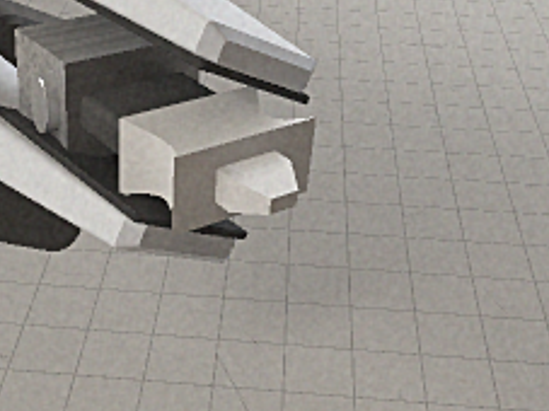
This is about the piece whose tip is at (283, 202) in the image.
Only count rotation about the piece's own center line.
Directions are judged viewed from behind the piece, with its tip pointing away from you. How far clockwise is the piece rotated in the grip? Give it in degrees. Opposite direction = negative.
26
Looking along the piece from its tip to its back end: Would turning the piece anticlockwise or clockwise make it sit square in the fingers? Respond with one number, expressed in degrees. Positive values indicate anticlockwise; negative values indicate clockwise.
-26
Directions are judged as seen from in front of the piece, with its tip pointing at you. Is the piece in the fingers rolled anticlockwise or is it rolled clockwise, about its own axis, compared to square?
anticlockwise
